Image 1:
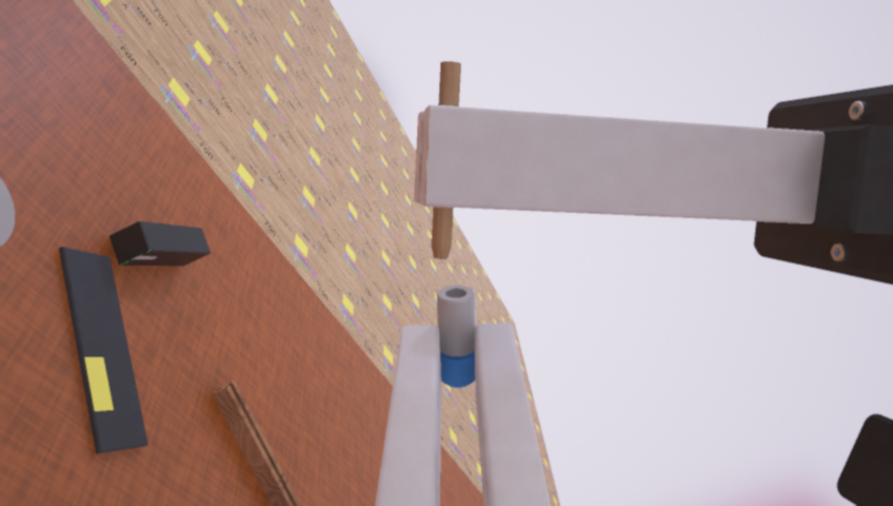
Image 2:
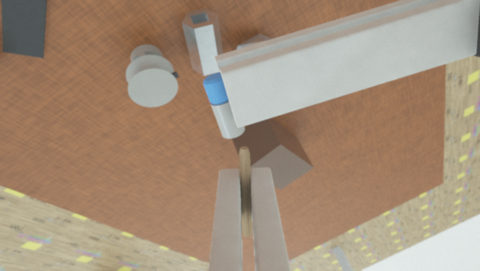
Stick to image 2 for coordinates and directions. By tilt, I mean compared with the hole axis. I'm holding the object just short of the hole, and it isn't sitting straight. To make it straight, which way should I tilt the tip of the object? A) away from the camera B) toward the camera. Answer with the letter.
B
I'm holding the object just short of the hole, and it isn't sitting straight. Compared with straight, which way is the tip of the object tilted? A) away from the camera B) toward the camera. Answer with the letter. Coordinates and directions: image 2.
A
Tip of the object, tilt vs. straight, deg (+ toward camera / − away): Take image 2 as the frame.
-4.9°
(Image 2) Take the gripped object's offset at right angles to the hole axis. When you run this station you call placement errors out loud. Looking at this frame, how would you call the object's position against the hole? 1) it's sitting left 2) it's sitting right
2
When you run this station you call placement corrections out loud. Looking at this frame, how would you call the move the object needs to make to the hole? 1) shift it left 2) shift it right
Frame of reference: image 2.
1
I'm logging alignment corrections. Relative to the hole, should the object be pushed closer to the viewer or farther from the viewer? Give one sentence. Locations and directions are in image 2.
It should be pushed closer to the viewer.
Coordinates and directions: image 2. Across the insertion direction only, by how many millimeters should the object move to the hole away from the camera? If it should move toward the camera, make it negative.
-3 mm
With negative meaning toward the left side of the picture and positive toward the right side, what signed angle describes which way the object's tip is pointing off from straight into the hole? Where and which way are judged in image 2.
+15.4°
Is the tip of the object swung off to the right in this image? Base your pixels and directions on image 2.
Yes.
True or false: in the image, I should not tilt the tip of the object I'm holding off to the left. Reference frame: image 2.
False
